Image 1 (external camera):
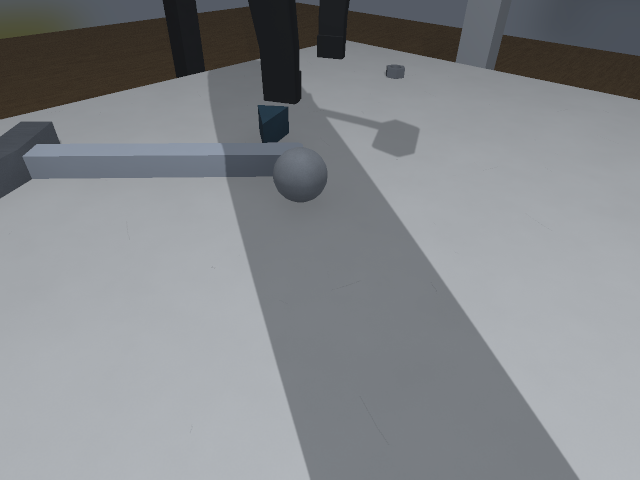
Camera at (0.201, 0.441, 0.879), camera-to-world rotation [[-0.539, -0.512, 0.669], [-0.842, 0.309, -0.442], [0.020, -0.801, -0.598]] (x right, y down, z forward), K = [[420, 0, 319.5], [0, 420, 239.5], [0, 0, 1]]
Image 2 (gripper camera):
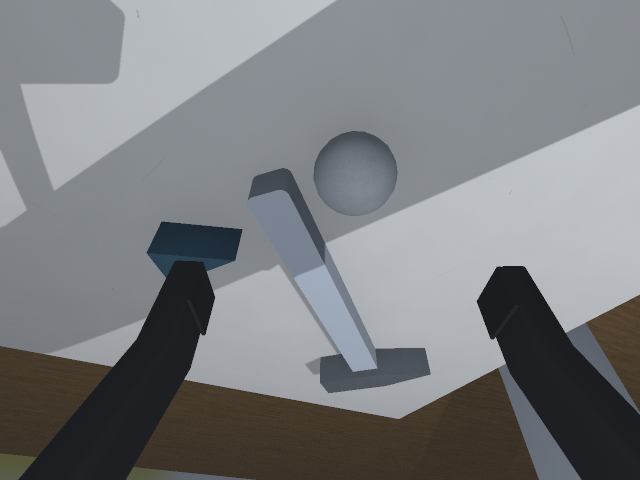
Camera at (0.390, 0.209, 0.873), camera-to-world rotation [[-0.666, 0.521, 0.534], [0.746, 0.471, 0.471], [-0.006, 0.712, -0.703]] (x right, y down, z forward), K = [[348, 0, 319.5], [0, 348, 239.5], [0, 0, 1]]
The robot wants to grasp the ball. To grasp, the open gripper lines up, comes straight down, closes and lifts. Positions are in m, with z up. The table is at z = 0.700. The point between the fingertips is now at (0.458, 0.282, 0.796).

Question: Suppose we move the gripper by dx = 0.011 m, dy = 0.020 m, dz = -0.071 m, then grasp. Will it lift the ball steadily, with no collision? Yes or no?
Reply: Yes

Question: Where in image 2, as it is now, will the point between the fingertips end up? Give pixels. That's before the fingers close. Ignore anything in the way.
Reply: (353, 202)
